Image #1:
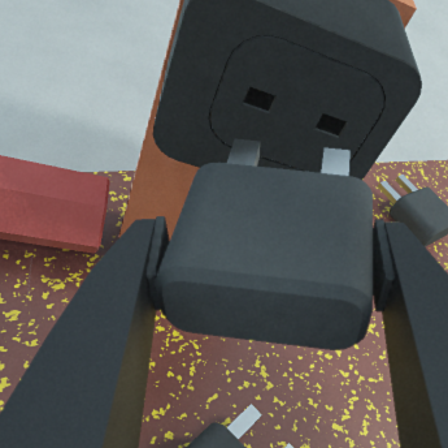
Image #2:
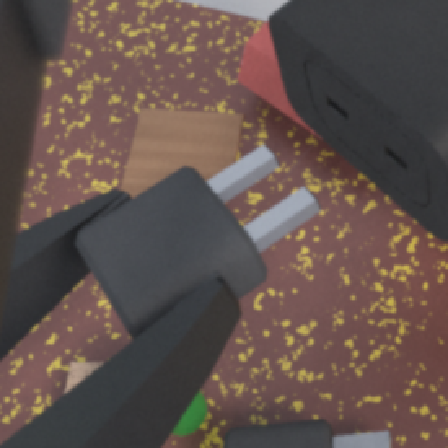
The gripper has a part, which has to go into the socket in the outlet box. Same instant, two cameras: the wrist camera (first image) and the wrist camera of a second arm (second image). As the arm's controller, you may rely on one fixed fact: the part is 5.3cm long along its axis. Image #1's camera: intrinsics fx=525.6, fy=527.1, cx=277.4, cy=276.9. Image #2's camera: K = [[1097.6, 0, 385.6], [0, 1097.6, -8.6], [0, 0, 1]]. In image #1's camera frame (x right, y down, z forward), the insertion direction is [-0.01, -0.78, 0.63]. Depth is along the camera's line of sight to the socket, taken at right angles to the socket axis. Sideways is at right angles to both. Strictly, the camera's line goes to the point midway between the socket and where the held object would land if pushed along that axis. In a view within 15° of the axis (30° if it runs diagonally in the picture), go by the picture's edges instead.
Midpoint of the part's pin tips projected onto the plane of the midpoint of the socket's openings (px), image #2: [355, 119]
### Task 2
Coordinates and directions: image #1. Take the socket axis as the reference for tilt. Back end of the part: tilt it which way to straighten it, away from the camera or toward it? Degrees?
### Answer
Away from the camera, 4°
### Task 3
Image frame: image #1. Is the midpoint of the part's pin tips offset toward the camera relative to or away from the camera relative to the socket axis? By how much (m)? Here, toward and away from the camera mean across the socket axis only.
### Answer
Toward, 0.0046 m
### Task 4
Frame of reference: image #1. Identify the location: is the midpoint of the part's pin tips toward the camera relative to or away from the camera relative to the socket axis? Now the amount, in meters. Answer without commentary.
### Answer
Toward, 0.0046 m
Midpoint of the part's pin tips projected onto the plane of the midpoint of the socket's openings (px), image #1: [289, 98]
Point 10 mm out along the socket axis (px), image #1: [297, 135]
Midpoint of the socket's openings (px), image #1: [296, 113]
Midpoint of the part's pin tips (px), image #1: [291, 150]
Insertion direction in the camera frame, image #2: [0.70, -0.59, 0.39]
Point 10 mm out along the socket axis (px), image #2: [338, 158]
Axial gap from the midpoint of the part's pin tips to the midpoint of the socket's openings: 0.0223 m
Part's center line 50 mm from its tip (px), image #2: [117, 291]
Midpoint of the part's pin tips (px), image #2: [292, 175]
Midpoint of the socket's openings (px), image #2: [366, 133]
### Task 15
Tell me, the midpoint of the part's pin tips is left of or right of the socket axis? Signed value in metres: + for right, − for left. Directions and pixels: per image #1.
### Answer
-0.0016
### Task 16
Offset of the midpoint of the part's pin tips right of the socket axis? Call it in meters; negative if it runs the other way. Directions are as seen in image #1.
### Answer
-0.0016
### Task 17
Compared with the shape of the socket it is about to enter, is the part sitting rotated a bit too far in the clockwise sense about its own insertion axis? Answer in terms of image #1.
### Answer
No
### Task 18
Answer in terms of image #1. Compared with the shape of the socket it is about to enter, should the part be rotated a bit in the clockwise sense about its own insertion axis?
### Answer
Yes
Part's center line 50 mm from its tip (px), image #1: [262, 306]
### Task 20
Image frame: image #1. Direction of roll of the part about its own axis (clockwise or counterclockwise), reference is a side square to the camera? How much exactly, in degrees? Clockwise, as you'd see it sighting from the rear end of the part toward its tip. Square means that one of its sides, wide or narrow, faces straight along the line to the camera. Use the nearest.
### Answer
Counterclockwise, 6 degrees
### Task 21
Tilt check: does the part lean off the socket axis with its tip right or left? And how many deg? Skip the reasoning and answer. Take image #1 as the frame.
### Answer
Right, 8 degrees
